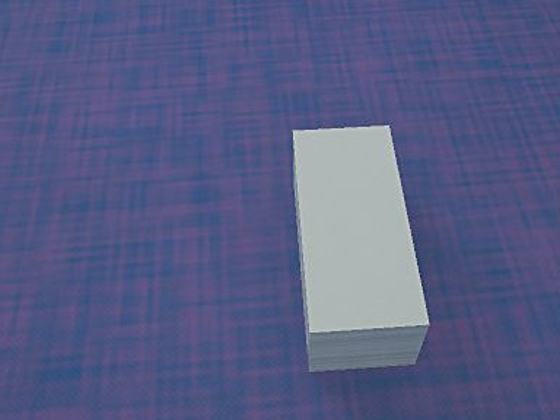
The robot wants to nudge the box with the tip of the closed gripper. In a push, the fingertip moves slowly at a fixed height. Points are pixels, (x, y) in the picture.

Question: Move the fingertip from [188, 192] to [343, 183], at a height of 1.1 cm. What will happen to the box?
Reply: It slides, and turns clockwise by about 35° (seen from above).
